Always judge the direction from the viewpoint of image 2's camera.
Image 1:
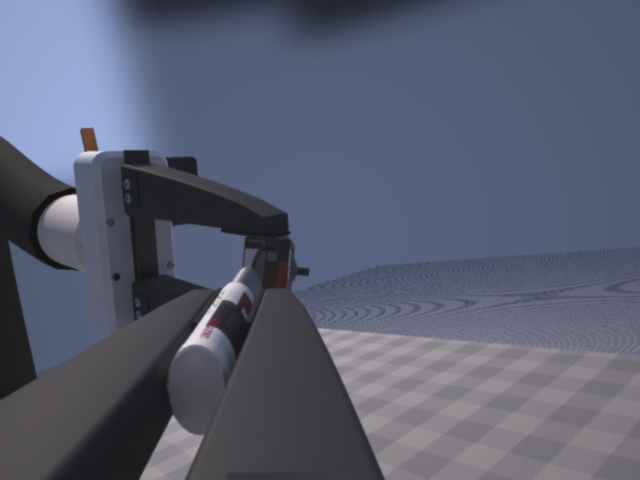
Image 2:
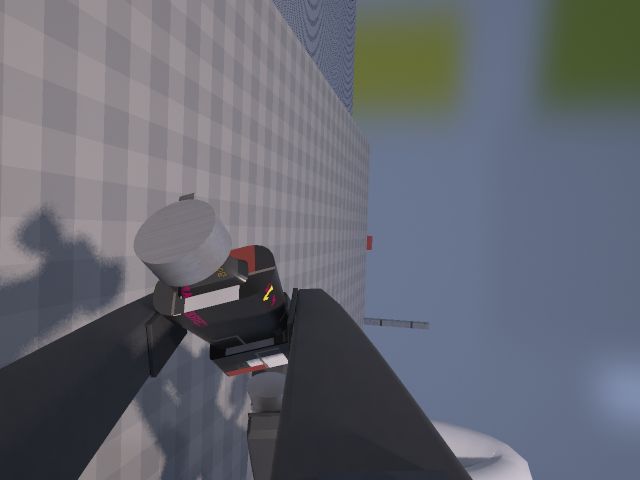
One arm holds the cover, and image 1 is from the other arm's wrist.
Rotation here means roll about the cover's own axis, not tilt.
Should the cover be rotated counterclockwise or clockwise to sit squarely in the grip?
Clockwise
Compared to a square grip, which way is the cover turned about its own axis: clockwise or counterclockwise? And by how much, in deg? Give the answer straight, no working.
5° counterclockwise
